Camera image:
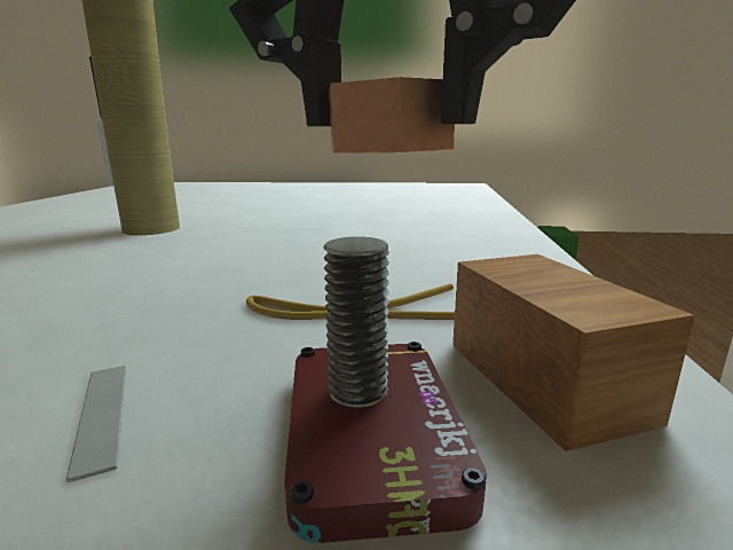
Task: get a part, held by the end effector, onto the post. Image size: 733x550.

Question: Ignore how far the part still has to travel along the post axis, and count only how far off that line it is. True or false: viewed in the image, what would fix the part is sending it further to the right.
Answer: False
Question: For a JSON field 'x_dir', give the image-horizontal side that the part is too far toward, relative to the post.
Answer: right
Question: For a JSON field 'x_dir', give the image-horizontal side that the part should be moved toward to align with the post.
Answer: left
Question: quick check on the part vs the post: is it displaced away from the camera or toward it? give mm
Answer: away from the camera, 4 mm
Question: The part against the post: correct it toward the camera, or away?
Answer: toward the camera
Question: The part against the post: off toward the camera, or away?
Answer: away
